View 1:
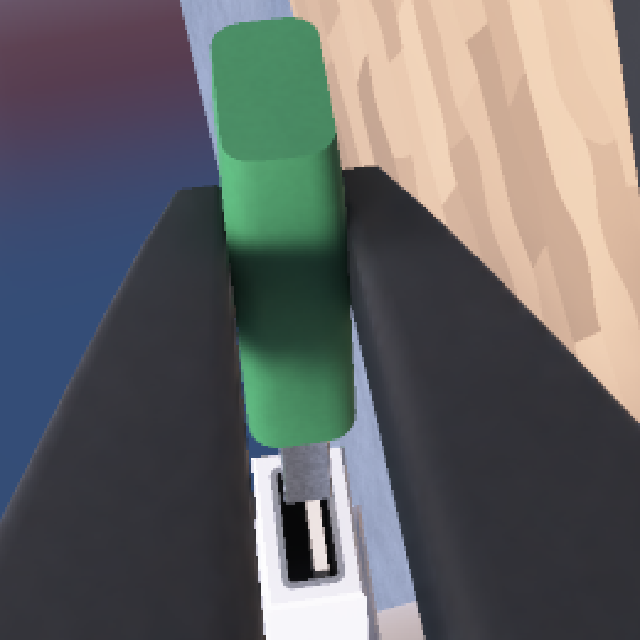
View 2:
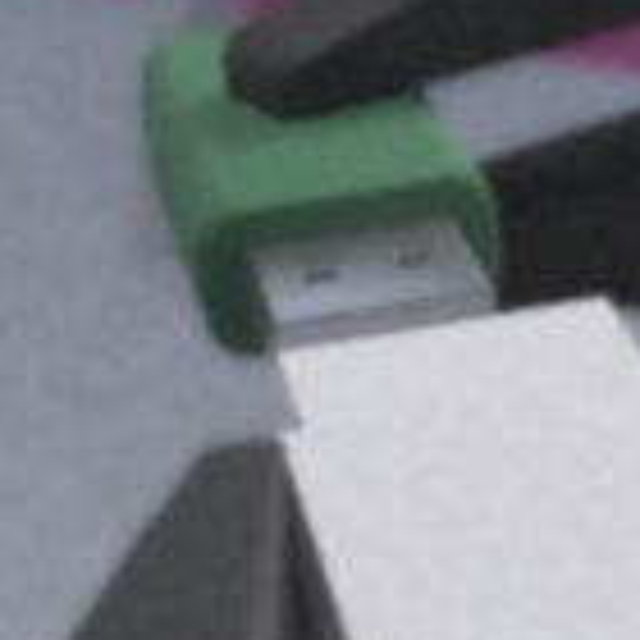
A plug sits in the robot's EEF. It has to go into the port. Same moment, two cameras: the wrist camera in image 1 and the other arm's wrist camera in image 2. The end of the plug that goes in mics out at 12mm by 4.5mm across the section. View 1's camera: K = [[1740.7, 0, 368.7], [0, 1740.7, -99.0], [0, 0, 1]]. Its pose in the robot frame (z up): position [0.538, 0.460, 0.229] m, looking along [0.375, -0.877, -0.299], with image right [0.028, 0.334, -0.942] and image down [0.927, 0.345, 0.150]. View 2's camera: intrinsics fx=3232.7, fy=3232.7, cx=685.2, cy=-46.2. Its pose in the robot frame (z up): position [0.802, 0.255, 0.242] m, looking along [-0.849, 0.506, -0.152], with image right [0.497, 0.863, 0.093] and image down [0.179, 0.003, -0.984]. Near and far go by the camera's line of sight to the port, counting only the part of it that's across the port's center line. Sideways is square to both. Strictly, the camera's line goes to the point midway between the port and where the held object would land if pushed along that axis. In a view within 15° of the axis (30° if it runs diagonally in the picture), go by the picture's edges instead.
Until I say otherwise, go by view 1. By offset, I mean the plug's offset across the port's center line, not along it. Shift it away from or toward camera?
Toward
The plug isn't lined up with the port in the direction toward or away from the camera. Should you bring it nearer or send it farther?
Nearer
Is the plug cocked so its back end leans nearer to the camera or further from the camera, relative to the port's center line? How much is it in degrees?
1° further
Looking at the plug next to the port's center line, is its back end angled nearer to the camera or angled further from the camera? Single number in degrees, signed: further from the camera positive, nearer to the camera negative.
1
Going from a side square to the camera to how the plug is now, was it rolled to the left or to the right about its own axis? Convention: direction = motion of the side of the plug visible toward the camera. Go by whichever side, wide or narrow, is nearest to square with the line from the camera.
right
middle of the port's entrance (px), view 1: (306, 523)
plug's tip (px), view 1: (302, 448)
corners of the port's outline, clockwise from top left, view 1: (276, 472), (323, 466), (338, 576), (288, 583)
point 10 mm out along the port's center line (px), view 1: (301, 462)
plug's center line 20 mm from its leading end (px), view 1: (290, 309)
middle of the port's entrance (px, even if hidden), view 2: (450, 407)
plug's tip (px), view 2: (390, 344)
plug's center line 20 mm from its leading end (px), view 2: (329, 221)
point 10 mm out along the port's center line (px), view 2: (416, 336)
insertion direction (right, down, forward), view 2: [0.25, 0.26, -0.93]
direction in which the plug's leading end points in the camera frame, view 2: [0.27, 0.26, -0.93]
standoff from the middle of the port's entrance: 10.2 mm
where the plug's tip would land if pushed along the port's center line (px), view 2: (423, 417)
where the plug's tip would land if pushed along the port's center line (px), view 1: (307, 509)
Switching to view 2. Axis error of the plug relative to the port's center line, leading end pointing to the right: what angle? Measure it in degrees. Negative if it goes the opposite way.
1
